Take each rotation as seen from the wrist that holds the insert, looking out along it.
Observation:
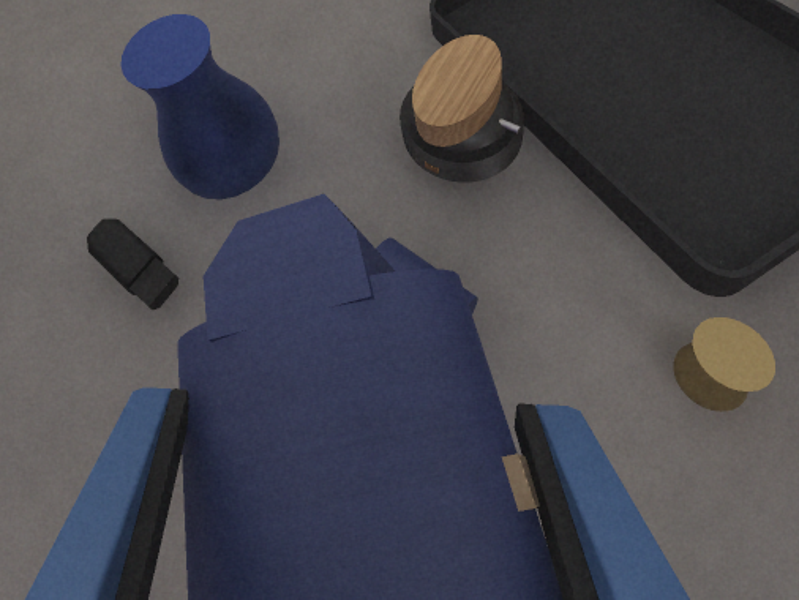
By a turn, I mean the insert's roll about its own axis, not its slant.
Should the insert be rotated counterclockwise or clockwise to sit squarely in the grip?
Clockwise
